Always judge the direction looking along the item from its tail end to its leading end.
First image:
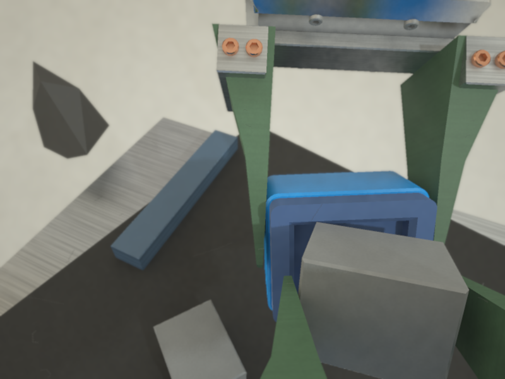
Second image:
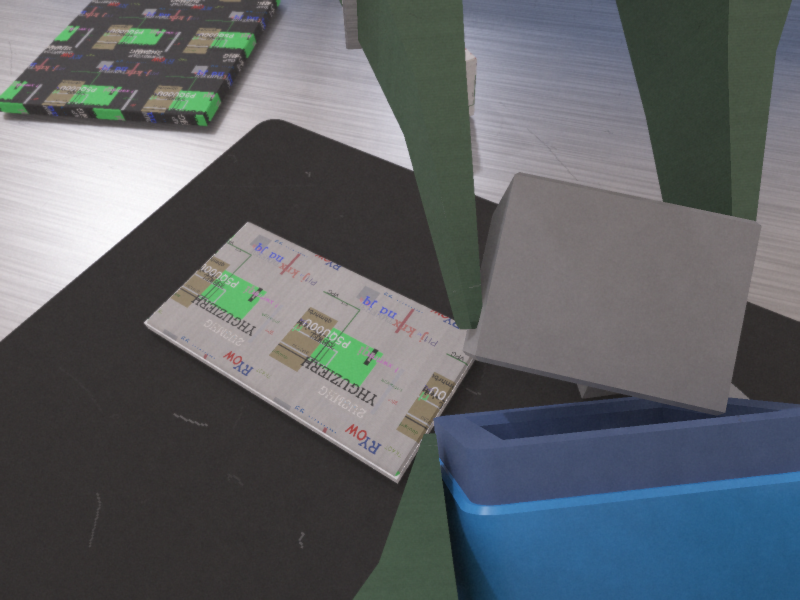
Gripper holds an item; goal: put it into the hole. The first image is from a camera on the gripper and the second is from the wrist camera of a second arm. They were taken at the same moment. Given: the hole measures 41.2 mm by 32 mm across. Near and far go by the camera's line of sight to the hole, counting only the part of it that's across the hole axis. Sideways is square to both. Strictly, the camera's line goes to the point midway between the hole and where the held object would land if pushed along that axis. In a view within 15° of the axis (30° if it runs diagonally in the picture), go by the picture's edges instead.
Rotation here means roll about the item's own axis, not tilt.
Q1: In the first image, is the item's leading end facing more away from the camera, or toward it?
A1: away
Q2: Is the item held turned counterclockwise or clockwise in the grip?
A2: clockwise
